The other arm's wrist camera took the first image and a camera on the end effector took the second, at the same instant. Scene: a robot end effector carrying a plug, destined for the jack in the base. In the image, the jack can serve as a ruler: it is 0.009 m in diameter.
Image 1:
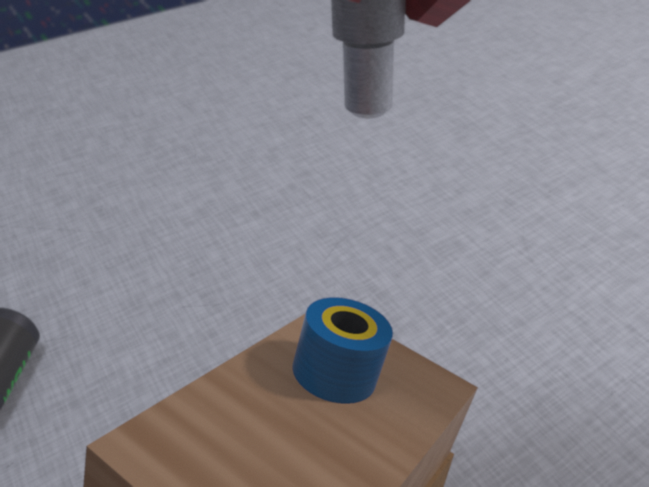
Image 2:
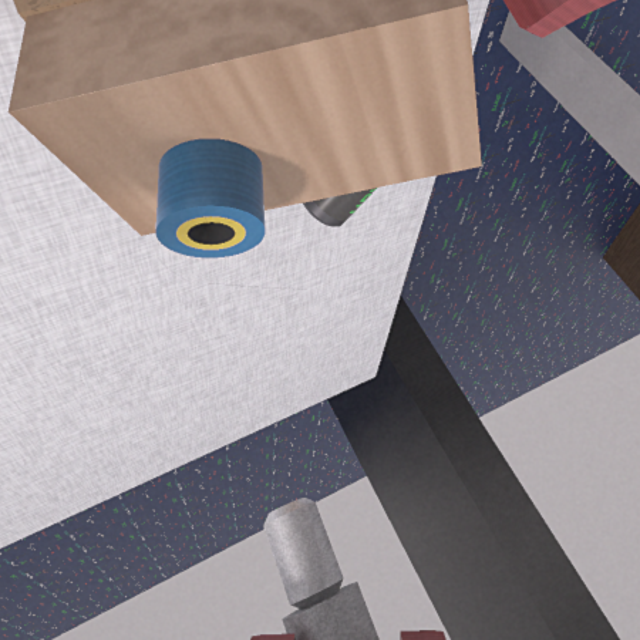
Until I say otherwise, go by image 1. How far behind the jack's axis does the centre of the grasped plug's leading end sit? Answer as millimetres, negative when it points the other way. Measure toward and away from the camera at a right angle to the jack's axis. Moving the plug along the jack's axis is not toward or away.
-8.5
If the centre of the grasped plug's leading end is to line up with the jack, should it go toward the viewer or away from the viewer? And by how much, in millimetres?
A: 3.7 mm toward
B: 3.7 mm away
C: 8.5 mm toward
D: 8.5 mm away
D
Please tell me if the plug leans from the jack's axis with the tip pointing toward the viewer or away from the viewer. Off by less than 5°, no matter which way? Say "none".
away
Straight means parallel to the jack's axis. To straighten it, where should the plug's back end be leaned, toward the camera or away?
It should be leaned away from the camera.
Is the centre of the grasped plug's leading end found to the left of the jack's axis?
yes
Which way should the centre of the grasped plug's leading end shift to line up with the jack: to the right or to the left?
right
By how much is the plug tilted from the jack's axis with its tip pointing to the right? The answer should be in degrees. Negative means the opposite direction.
13.9
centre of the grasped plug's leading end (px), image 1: (368, 111)
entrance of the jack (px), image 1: (349, 322)
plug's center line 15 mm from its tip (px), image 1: (368, 26)
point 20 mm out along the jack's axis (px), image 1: (372, 245)
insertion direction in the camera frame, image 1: [-0.23, 0.87, 0.44]
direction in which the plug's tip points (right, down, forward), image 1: [0.05, 0.82, 0.57]
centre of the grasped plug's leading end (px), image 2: (286, 505)
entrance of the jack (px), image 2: (211, 233)
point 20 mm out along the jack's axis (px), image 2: (211, 332)
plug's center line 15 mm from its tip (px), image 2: (322, 607)
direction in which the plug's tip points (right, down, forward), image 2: [-0.40, -0.83, 0.39]
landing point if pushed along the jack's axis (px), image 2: (272, 230)
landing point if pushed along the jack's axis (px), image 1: (309, 332)
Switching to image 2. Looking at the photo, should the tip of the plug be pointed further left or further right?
It should be pointed further right.
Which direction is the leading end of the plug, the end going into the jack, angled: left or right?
left
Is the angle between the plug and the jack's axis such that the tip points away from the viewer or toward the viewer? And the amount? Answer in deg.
toward, 2.4°
